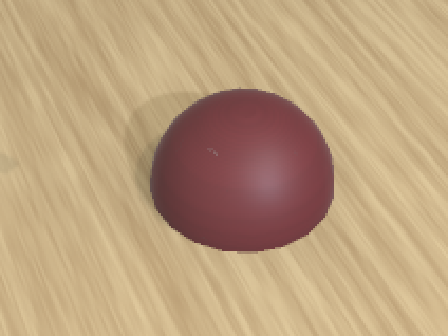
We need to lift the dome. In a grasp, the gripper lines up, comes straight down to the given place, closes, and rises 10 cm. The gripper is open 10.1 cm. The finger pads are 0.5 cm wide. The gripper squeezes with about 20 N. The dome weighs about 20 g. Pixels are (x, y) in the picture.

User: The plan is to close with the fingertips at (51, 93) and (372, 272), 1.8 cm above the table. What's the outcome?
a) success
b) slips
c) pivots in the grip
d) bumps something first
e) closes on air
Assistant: b
